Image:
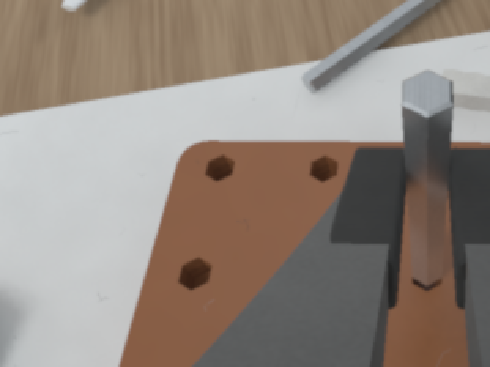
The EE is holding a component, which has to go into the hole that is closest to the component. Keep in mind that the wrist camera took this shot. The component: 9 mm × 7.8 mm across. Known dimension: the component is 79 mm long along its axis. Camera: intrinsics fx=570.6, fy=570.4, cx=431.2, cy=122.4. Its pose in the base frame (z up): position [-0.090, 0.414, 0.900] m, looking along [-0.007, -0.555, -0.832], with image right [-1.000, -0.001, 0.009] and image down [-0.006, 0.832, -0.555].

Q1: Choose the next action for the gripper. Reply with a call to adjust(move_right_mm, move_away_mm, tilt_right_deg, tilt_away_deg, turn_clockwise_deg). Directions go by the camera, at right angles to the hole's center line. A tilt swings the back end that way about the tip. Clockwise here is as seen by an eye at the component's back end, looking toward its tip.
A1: adjust(0.0, 0.0, 0, 0, 0)

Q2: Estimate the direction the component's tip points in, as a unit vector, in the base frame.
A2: [0.00, 0.00, -1.00]

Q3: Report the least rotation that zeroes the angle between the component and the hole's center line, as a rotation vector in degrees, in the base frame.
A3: [0, 0, 0]

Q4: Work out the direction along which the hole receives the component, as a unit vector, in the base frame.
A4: [0.00, 0.00, -1.00]

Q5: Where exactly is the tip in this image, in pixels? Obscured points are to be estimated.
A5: x=427, y=269

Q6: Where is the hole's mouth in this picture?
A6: x=427, y=274

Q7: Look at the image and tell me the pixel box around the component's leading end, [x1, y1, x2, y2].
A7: [414, 256, 439, 283]

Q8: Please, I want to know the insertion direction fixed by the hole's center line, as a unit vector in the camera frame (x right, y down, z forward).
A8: [-0.01, 0.55, 0.83]

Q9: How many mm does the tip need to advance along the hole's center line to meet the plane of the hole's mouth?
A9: 3.9 mm

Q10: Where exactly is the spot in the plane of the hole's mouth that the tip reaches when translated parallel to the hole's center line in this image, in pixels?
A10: x=427, y=274
